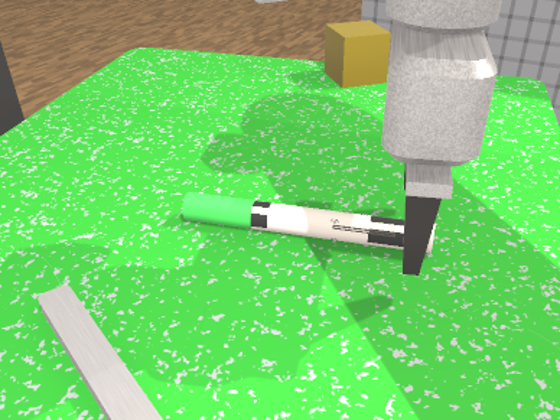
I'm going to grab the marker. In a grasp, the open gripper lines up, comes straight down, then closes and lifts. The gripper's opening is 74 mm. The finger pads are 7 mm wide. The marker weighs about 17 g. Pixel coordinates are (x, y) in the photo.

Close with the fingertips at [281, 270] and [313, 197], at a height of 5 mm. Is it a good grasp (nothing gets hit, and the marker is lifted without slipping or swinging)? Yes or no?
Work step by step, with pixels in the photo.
Way in: clear.
The fingers overlap it by 11 mm from their tips.
Width at the pads: 15 mm
Once gripped, the pads press on it head-on.
Weight: about 17 g
Center of mass: [305, 221], 2 mm horizontally from the middle of where it's gripped
The pads can hold that.
Answer: Yes
